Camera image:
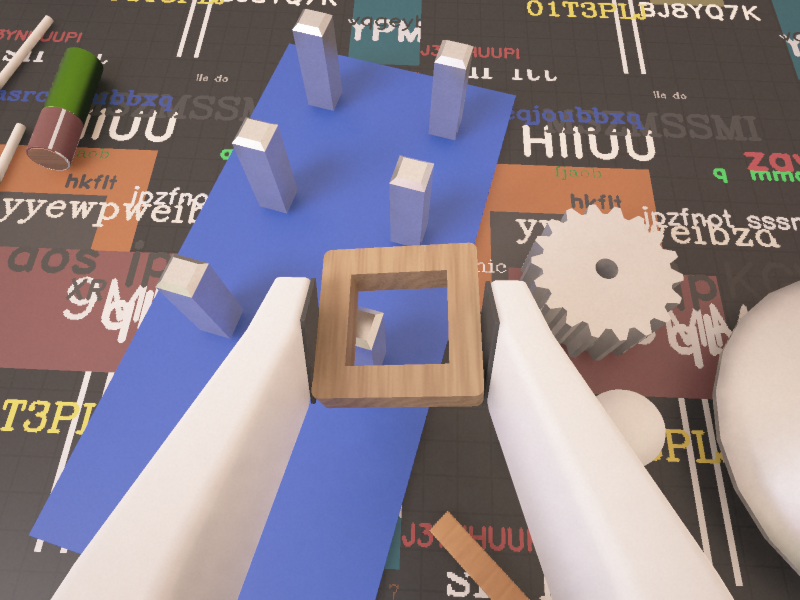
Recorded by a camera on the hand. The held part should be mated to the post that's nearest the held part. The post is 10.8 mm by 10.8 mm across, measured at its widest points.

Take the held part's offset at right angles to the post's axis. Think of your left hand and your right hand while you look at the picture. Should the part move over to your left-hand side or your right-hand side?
It should move over to the left-hand side.
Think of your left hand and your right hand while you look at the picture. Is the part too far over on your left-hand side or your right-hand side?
It's too far over on the right-hand side.
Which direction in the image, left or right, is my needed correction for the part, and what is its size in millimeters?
Left, 10.9 mm
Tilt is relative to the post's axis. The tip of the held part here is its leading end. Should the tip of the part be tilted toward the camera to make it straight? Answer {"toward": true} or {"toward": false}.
{"toward": false}
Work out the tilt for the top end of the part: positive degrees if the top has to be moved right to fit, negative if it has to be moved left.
+7°
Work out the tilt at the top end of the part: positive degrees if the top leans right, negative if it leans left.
-7°
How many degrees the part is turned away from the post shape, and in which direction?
16° counterclockwise
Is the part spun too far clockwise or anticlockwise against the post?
anticlockwise
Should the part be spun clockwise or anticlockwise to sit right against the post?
clockwise
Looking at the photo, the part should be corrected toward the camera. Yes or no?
No
